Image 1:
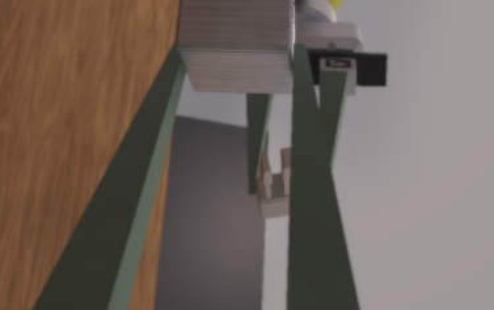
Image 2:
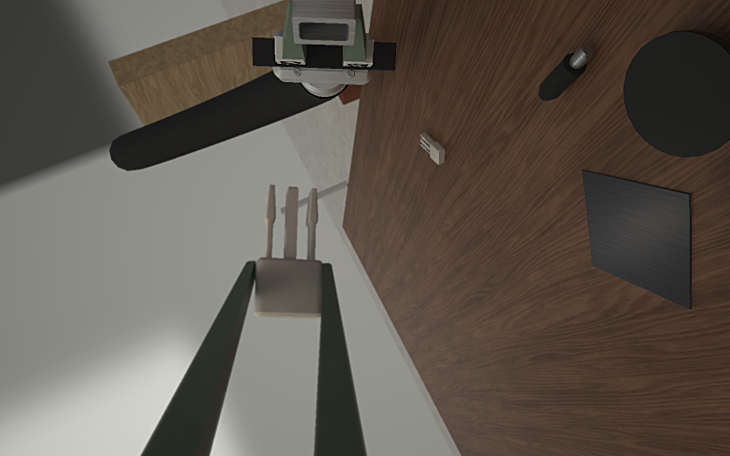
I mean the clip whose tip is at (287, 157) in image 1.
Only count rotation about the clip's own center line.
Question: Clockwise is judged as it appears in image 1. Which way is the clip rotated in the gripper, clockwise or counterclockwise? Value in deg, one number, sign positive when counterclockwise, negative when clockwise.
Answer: 11
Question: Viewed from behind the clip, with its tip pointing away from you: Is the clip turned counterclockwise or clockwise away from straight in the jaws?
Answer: Clockwise
